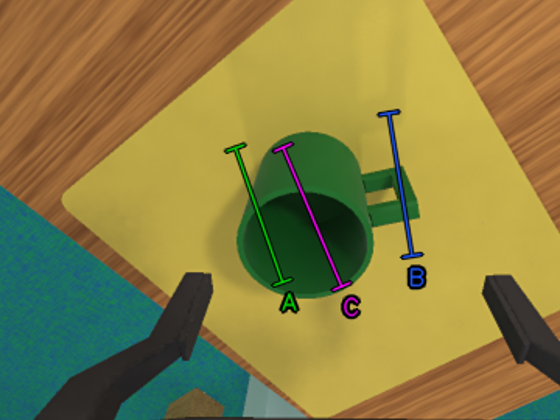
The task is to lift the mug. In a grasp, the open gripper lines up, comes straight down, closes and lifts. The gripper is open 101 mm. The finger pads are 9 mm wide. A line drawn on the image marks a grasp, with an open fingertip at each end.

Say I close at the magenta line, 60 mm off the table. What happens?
It's held firmly, and lifts cleanly.
